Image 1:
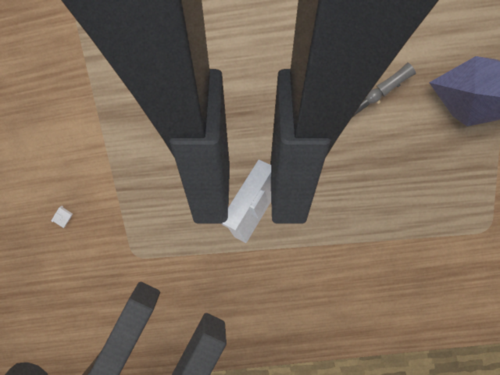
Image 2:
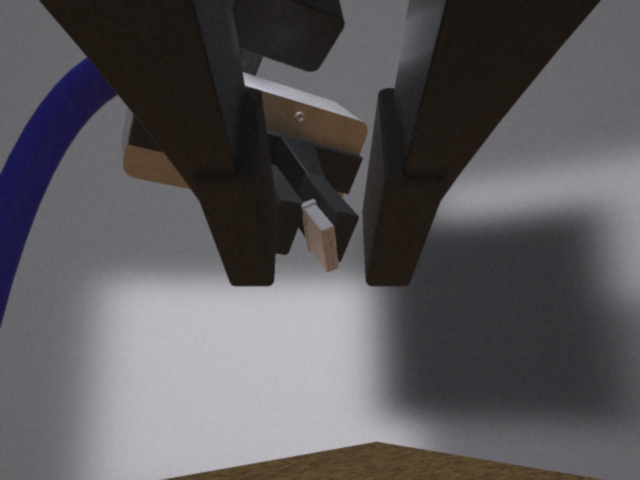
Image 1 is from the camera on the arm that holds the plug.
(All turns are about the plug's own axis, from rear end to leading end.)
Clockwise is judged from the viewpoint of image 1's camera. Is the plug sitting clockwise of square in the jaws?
Yes

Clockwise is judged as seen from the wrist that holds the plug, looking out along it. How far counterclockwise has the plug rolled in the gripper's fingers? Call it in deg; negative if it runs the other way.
-31

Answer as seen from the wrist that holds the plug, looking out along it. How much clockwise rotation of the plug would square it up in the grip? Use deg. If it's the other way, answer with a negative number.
-31

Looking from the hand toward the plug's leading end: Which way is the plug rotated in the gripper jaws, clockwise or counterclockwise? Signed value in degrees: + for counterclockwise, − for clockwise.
-31
